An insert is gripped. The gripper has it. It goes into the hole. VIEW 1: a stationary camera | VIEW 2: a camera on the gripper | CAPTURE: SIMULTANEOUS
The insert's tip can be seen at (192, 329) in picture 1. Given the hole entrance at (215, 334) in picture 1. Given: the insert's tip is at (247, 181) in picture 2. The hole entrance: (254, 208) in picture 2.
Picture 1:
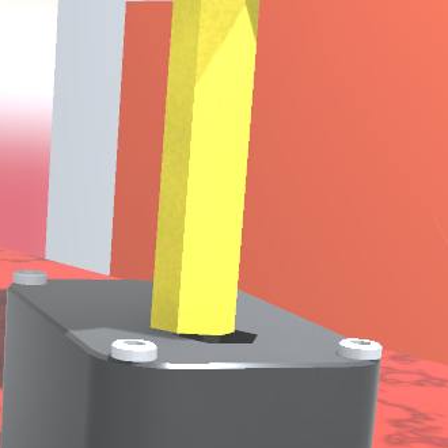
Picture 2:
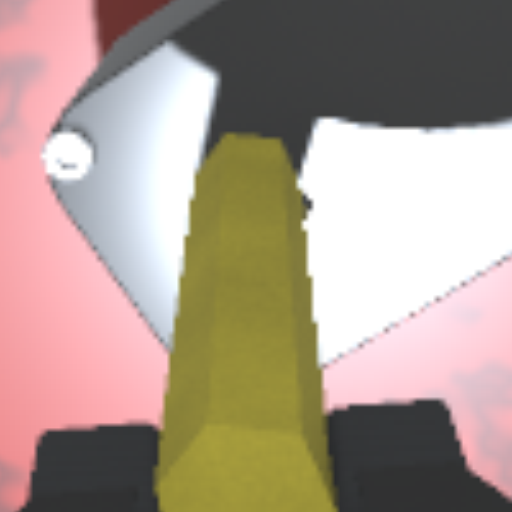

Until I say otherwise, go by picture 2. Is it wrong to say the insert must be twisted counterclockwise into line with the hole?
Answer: No
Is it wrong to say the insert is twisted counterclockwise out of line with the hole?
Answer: Yes
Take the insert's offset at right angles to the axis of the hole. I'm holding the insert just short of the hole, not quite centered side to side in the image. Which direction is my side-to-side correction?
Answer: Rightward.
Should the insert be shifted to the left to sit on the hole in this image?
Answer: No
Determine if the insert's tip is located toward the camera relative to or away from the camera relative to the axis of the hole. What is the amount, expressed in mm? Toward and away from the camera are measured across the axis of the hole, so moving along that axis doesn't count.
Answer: Toward, 3.4 mm
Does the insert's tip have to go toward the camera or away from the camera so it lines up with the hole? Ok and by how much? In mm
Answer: Away, 3.4 mm
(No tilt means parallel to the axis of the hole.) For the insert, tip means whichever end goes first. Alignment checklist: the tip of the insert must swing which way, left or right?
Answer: right
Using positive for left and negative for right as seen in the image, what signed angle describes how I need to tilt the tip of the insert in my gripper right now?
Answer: -4°
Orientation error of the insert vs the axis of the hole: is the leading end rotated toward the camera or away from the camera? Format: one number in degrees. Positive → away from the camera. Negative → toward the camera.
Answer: 2
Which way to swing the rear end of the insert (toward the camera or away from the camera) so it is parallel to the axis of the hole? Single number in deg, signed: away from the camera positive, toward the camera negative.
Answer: 2
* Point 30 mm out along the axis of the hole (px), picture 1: (228, 153)
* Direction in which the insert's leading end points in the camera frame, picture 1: [-0.07, 0.99, 0.11]
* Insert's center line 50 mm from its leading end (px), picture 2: (246, 315)
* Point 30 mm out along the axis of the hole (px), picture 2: (236, 286)
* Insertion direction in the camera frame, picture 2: [0.10, -0.29, 0.95]
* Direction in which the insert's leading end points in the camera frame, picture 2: [0.03, -0.28, 0.96]
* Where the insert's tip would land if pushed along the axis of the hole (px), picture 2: (247, 180)
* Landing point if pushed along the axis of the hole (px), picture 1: (192, 333)
